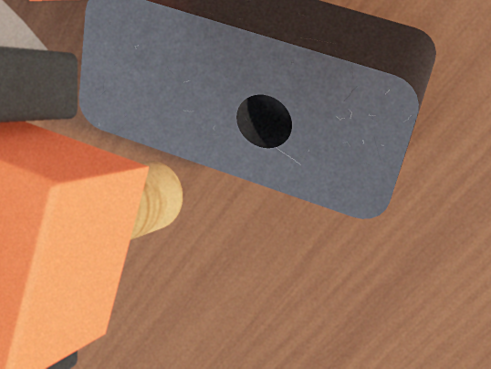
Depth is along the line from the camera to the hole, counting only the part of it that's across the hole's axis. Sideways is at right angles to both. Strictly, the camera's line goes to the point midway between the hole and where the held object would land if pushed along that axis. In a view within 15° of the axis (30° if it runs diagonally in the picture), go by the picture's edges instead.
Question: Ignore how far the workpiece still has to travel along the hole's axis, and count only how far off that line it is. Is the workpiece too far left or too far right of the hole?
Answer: left
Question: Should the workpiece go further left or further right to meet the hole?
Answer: right
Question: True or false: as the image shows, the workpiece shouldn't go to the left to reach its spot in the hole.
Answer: True
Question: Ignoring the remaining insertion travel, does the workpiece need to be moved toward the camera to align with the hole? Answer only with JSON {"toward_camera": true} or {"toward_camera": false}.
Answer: {"toward_camera": true}
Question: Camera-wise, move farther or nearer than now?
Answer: Nearer
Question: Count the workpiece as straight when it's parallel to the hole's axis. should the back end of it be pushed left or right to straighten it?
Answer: right
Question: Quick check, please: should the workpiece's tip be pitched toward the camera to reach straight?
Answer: Yes
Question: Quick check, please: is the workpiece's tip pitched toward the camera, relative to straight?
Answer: No
